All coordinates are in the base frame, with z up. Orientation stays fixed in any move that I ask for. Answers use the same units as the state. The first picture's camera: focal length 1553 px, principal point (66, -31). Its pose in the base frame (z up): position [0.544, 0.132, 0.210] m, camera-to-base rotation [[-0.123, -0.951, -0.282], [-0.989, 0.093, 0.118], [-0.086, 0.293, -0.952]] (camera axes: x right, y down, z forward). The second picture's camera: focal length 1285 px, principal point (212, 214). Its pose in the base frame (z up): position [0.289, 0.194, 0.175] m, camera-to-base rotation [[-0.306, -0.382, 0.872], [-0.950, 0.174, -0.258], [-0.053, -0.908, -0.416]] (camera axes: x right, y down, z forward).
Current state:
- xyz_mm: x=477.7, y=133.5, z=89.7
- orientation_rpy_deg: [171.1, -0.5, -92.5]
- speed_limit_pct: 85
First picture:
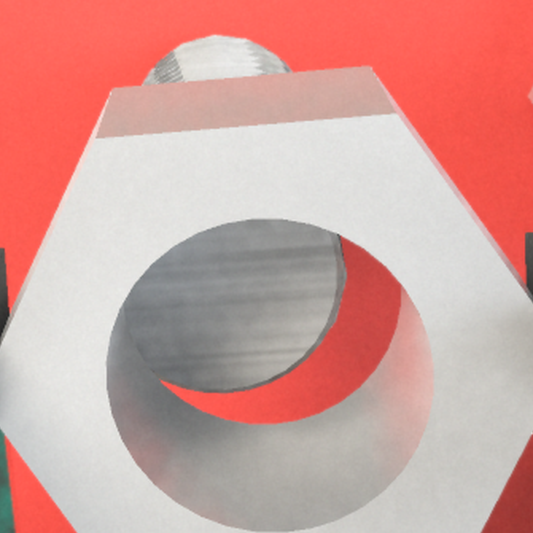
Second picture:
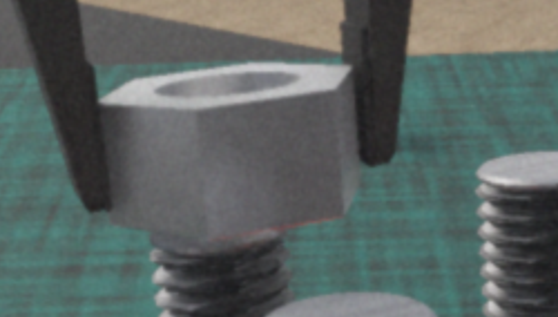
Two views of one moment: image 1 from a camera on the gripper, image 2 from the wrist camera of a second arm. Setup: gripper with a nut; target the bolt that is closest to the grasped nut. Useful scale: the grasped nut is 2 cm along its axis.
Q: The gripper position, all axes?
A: x=477.7, y=133.5, z=89.7
